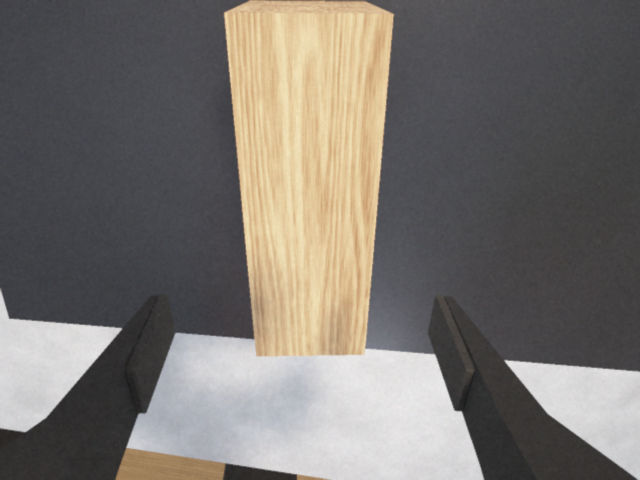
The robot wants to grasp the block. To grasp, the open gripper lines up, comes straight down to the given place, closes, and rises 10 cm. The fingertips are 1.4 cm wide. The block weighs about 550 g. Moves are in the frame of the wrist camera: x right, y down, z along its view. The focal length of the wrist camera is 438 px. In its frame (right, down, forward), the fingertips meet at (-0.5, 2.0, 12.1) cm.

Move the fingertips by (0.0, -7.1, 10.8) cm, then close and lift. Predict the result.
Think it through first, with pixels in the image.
Open fingertips: (242, 141) and (379, 143)
Their height above the table: 4.4 cm
Way in: clear.
The fingers overlap it by 4.3 cm from their tips.
Width at the pads: 6.1 cm
Once gripped, the pads press on it head-on.
Weight: about 550 g
Center of mass: (309, 183), 2.4 cm horizontally from the middle of where it's gripped
The pads can hold that.
Answer: It's held firmly, and lifts cleanly.

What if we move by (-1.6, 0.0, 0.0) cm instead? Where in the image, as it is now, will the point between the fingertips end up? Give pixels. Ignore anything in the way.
(245, 314)

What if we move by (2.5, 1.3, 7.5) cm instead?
(366, 313)

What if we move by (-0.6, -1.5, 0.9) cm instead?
(282, 258)

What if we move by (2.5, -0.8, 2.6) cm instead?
(382, 277)
